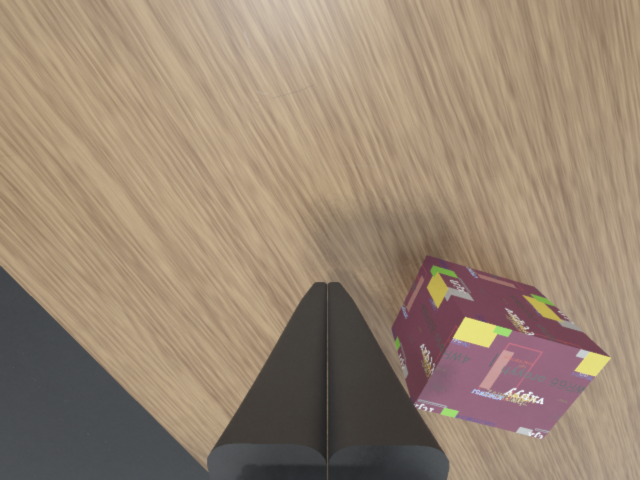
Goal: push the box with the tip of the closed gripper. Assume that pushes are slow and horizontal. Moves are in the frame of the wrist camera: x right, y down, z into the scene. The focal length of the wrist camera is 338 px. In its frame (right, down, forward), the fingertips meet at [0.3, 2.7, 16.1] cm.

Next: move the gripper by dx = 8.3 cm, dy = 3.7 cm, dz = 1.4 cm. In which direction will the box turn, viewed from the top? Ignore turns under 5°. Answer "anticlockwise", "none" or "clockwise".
none

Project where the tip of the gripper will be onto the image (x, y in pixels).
[486, 363]

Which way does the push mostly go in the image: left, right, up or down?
right

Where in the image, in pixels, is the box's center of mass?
[480, 340]

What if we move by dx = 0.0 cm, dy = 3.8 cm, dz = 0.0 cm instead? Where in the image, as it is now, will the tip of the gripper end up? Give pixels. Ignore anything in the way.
[327, 376]

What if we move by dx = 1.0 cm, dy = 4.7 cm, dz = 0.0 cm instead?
[347, 394]

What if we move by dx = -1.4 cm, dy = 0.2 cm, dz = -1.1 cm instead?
[296, 304]

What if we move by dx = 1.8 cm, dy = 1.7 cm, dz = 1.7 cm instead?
[360, 323]
